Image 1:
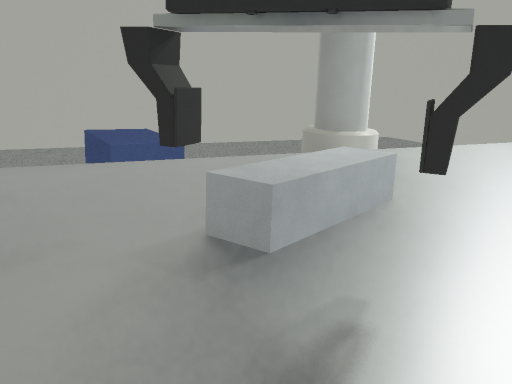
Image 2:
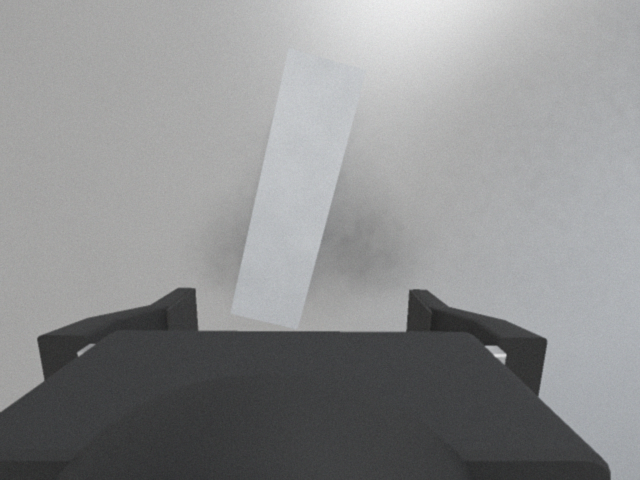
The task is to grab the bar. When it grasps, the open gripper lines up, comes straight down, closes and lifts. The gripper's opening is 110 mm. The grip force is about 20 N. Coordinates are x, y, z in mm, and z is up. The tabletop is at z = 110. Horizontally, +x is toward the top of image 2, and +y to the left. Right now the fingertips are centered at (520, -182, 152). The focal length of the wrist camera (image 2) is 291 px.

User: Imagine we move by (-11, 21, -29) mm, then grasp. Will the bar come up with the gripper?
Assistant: Yes.
